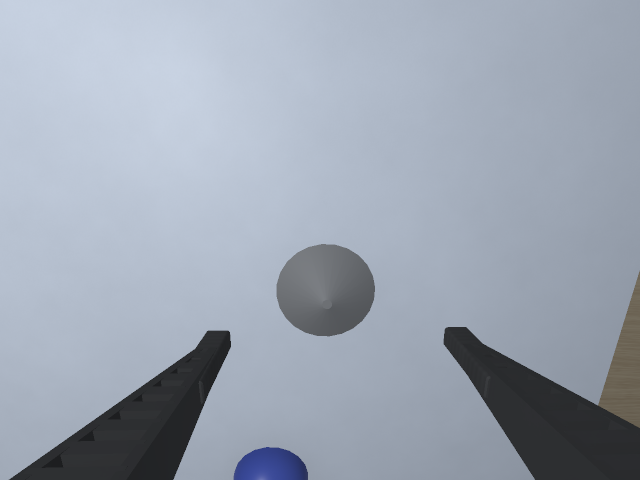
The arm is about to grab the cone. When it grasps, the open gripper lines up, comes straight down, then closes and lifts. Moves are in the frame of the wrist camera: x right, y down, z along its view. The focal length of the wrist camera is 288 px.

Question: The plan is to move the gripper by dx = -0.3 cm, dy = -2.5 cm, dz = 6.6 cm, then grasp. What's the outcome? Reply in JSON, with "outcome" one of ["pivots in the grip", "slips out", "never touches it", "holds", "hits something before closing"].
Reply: {"outcome": "never touches it"}
